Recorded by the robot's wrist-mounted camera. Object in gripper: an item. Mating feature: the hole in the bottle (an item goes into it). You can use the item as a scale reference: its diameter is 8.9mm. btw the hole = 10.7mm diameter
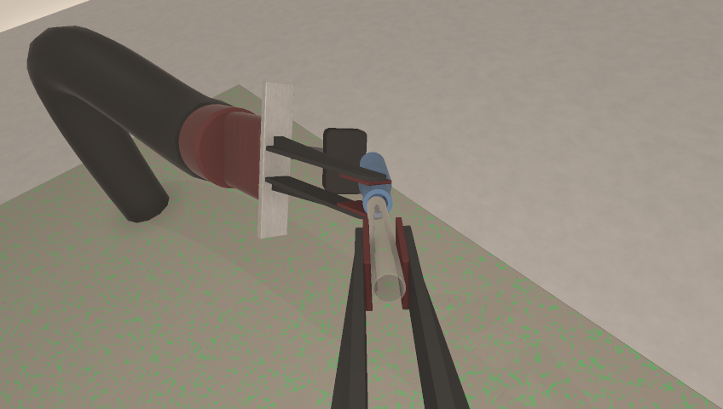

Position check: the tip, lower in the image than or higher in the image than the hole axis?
Higher
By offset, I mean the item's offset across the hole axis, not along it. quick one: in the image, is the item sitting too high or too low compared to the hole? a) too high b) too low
a
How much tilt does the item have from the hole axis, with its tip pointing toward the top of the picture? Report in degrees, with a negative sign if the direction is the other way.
0
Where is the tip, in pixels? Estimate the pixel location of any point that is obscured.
(376, 205)
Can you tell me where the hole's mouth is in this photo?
(377, 203)
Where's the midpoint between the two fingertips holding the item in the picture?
(382, 240)
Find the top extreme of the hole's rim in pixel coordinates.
(377, 193)
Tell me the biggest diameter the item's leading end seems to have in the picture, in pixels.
19
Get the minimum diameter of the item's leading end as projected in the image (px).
18
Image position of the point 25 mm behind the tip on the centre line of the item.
(378, 220)
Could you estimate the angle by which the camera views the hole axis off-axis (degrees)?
14
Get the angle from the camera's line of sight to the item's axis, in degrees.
15
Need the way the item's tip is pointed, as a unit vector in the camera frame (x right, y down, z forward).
[0.00, -0.25, 0.97]
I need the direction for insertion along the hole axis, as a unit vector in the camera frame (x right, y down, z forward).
[0.00, -0.25, 0.97]
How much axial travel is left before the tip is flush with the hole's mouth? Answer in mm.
Unclear from nearly end-on: roughly 7 to 30 mm. A side view would help.
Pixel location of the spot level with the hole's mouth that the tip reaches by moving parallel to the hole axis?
(375, 194)
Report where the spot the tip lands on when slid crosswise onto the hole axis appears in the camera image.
(379, 215)
